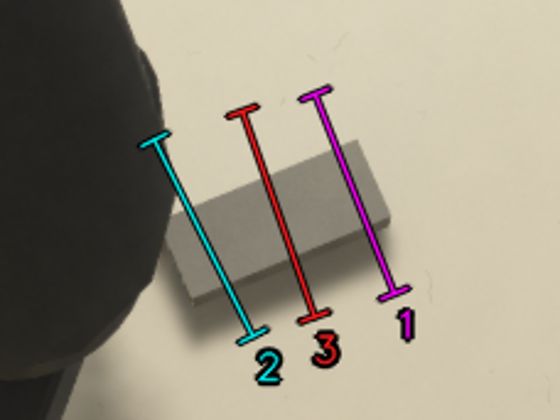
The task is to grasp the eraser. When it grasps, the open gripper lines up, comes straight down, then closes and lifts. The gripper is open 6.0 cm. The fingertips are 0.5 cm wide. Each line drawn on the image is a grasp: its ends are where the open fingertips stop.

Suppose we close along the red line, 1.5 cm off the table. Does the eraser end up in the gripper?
No
